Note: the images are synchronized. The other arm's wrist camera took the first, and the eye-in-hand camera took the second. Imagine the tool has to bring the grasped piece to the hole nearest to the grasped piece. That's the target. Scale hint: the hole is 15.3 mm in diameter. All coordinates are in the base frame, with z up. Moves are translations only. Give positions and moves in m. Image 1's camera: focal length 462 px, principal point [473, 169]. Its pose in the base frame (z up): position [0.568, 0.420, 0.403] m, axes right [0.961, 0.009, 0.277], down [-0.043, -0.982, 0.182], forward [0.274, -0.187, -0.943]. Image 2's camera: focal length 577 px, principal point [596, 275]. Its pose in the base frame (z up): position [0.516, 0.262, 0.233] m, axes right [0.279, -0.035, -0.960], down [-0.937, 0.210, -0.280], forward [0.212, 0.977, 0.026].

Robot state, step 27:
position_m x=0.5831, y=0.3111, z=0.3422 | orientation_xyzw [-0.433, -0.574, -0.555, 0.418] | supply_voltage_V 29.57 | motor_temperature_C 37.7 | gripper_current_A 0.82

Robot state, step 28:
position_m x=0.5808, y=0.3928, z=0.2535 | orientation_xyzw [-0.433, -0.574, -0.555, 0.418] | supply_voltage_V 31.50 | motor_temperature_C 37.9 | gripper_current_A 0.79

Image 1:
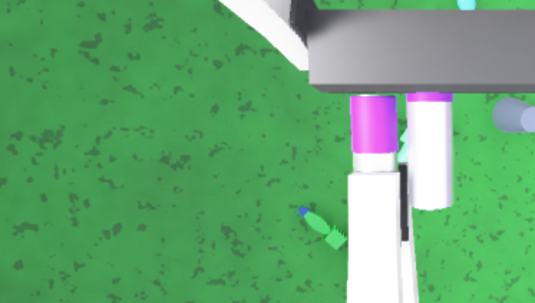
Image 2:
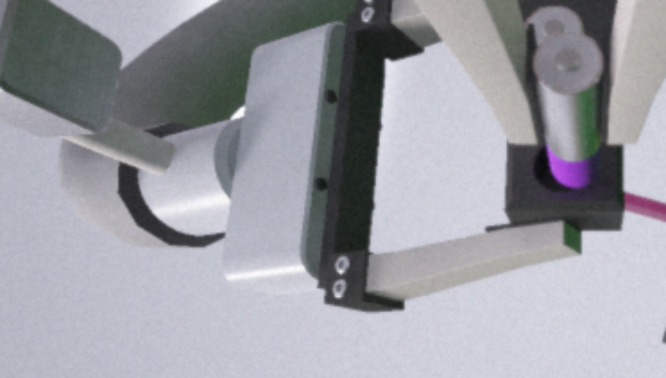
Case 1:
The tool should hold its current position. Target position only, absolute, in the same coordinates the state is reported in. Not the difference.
x=0.5808, y=0.3928, z=0.2535
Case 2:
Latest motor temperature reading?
37.9 C
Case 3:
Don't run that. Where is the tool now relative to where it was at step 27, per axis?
x=-0.0023, y=0.0817, z=-0.0887
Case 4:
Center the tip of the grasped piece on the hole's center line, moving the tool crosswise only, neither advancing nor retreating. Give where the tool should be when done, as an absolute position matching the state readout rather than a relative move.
x=0.5794, y=0.3929, z=0.2576
